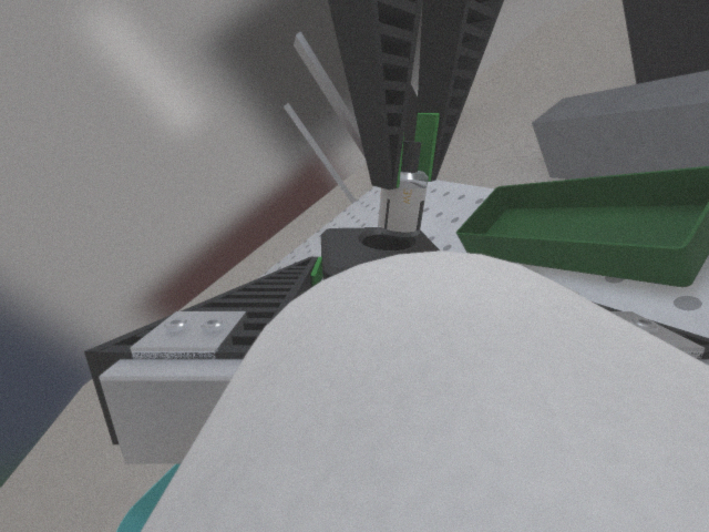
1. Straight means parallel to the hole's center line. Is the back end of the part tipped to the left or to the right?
right
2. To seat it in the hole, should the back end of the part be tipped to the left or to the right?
left
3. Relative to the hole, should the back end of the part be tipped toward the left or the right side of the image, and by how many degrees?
Toward the left side, 2 degrees
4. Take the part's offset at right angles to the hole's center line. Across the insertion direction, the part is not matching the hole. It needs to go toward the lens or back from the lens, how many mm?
Toward the lens, 6.1 mm.
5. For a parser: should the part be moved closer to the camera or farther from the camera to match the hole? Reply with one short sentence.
It should be moved closer to the camera.
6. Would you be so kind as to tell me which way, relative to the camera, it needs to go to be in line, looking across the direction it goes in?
Toward the camera
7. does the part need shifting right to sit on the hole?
no
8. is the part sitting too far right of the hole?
yes
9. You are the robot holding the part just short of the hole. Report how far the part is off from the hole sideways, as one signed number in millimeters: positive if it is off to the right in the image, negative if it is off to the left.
+5.2 mm
